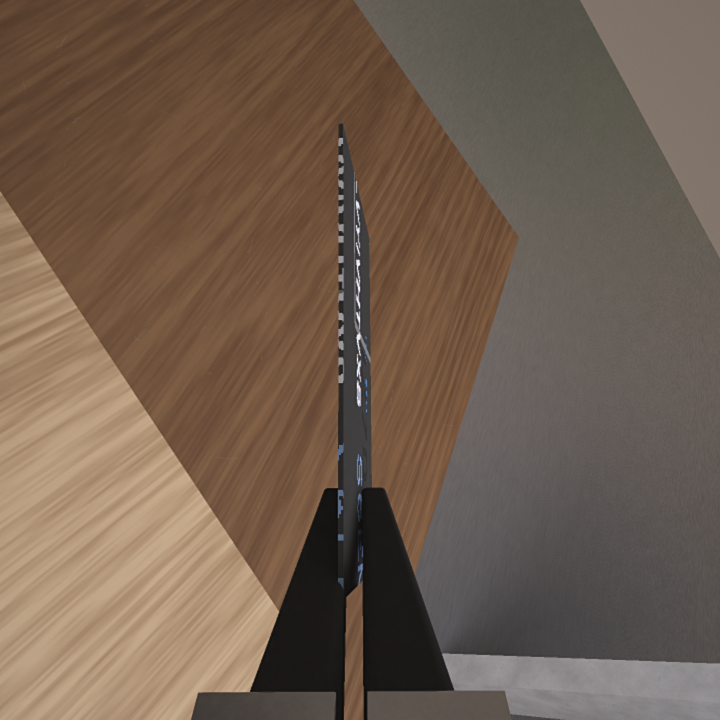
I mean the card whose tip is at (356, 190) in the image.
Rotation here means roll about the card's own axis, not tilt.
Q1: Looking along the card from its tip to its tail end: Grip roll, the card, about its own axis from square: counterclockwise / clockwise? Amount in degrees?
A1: Clockwise, 6°
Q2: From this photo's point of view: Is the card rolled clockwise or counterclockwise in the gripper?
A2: Counterclockwise
